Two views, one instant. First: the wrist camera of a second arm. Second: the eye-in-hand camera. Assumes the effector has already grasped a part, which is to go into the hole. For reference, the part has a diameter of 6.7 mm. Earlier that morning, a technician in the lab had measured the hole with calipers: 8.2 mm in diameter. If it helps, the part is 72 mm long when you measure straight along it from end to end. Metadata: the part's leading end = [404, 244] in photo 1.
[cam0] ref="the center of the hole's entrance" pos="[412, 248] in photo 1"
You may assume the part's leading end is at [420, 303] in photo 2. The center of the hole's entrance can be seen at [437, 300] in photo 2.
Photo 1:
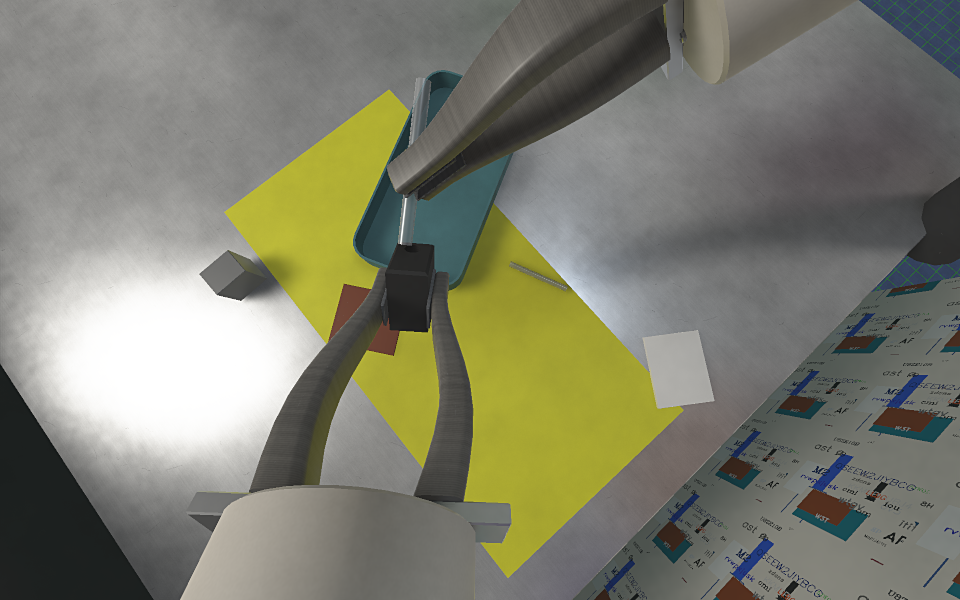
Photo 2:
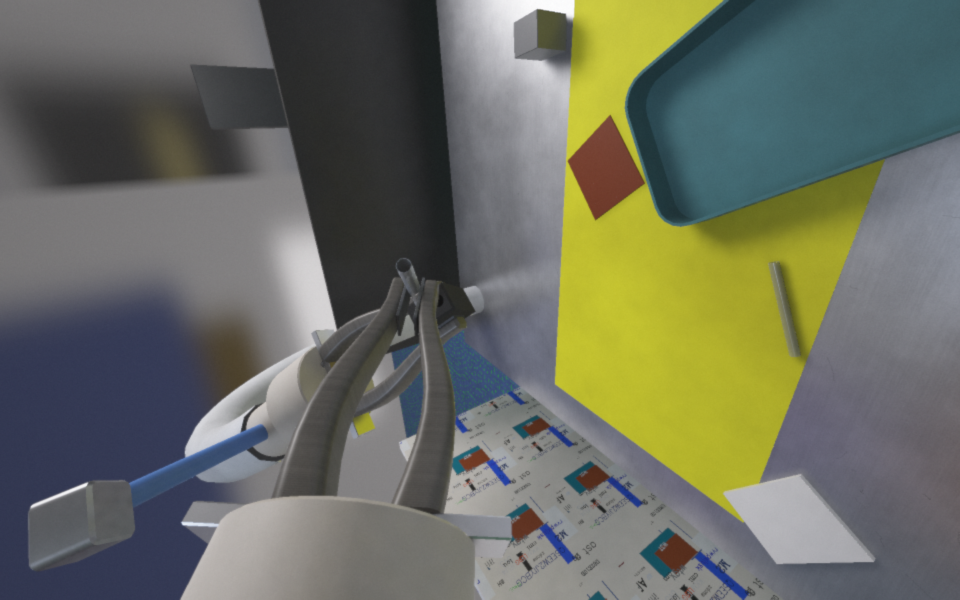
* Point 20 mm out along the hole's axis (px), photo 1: [411, 211]
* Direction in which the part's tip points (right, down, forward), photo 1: [-0.16, 0.97, 0.19]
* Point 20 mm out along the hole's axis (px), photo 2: [421, 297]
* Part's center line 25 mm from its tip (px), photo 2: [416, 293]
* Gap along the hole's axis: 6 mm
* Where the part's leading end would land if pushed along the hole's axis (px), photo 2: [426, 304]
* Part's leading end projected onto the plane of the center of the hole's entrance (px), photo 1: [405, 256]
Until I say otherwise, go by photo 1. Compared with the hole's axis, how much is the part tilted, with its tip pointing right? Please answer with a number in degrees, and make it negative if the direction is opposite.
-8.6
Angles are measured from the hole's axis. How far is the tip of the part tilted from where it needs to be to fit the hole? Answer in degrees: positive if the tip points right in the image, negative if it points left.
-8.6°
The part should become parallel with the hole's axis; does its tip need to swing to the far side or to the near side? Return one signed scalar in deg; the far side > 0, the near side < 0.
23.7
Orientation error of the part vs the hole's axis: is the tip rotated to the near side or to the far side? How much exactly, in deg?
Near side, 23.7 degrees
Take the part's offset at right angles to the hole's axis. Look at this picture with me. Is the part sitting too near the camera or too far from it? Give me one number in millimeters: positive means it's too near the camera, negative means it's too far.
+8 mm
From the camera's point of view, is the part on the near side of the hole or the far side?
The near side.
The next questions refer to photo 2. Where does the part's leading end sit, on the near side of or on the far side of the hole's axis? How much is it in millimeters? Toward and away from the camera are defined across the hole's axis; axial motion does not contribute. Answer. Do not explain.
Far side, 8 mm
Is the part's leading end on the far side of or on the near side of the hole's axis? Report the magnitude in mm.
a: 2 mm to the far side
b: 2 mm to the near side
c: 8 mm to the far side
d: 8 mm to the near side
c
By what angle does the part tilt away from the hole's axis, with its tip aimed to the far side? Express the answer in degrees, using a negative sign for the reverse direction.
22.3
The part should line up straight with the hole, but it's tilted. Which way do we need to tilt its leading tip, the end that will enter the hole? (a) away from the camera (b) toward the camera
b
